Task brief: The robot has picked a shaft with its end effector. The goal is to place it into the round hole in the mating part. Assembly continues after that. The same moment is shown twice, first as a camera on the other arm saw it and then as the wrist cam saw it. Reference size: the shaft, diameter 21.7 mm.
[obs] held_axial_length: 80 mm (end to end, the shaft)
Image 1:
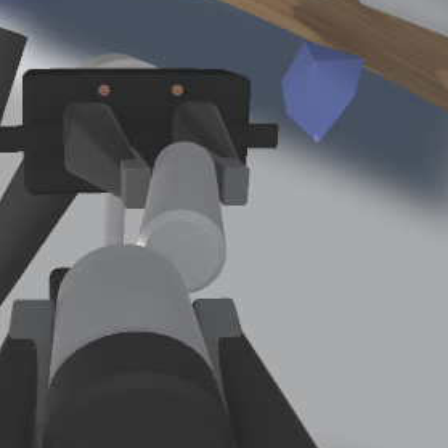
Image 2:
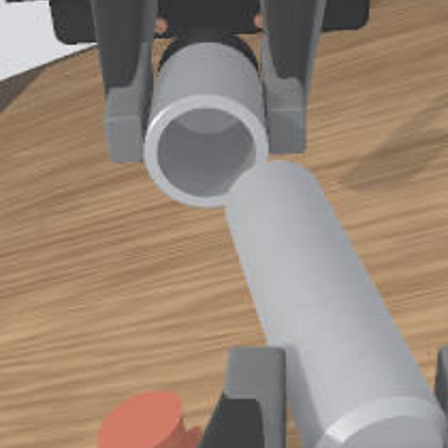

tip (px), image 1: (181, 256)
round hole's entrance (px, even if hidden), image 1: (122, 304)
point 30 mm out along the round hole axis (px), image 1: (117, 253)
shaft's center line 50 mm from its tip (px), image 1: (183, 194)
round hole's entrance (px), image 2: (206, 153)
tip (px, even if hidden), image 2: (271, 200)
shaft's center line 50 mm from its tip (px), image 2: (332, 338)
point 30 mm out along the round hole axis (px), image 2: (204, 219)
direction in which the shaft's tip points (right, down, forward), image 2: [-0.24, -0.49, 0.84]
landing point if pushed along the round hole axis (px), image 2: (268, 176)
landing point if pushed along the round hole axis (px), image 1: (188, 276)
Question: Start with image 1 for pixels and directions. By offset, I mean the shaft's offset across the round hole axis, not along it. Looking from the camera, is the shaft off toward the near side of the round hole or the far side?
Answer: Near side
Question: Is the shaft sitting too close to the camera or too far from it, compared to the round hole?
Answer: Too close
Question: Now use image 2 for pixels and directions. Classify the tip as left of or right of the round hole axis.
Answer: right
